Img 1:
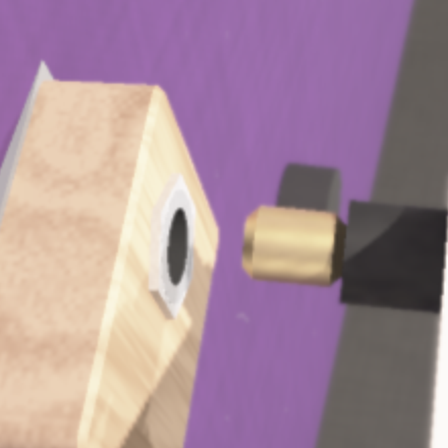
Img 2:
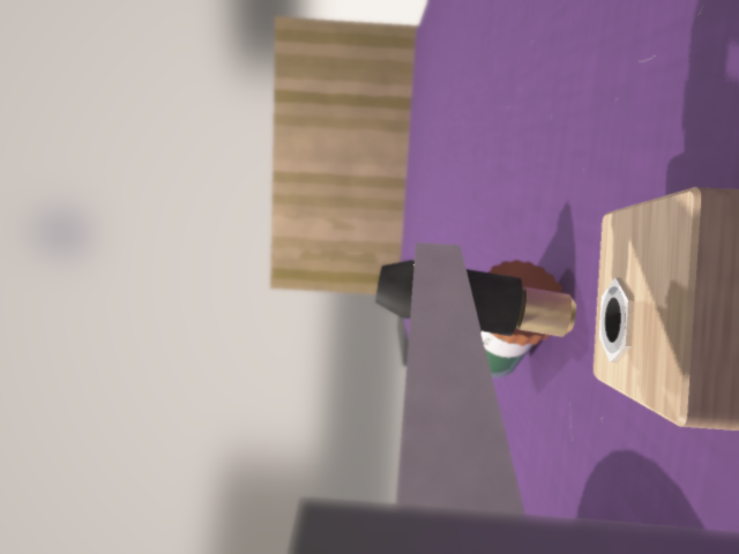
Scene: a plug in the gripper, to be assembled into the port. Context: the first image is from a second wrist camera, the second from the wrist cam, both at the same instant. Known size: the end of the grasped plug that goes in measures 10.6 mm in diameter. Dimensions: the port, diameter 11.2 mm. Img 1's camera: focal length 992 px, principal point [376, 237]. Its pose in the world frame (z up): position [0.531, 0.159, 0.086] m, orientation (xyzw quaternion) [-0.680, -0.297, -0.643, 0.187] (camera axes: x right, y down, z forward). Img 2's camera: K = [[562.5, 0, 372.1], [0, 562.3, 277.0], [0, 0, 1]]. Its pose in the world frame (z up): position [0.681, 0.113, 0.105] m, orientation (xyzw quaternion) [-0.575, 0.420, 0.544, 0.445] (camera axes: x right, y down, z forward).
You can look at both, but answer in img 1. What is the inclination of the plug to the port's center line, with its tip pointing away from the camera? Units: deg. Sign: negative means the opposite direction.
-5.8

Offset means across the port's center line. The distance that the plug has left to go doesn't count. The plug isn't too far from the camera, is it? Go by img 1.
Yes, it is.

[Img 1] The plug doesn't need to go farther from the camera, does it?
No, it doesn't.

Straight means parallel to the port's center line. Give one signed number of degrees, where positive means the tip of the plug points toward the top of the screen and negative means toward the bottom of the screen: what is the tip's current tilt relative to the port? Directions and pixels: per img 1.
2.4

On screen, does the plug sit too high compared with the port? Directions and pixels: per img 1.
Yes

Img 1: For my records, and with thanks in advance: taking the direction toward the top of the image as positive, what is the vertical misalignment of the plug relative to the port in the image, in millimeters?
+1.3 mm
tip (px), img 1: [245, 241]
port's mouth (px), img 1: [177, 246]
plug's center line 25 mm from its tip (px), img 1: [420, 259]
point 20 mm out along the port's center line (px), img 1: [318, 254]
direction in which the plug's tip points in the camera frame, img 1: [-0.99, -0.10, -0.03]
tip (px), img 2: [571, 316]
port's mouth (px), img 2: [612, 319]
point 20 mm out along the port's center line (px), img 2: [529, 315]
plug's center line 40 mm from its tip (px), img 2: [411, 289]
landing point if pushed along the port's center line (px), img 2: [610, 318]
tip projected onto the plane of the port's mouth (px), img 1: [179, 238]
